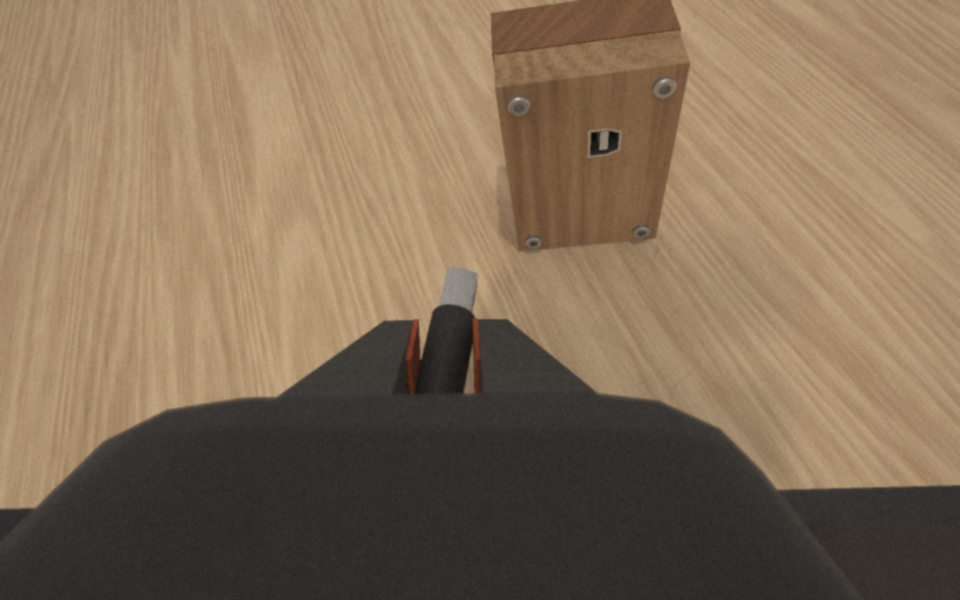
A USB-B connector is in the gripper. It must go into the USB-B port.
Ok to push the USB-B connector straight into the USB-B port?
Not yet. Tilt the USB-B connector's tail end 9 deg to the right, pivoting on its tip. Twist it 9 deg anticlockwise, as seen from its tail end. Move the USB-B connector 39.5 mm to the right and 2.8 mm toward the viewer. Then push it straight in.
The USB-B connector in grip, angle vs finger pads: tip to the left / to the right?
Right
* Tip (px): (463, 277)
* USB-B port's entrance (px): (604, 142)
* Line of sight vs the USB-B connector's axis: 55 deg
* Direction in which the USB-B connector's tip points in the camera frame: [0.14, -0.83, 0.54]
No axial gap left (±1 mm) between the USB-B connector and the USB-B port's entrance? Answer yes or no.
No
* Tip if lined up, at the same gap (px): (626, 256)
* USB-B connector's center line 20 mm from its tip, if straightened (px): (462, 349)
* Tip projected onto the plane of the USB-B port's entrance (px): (464, 165)
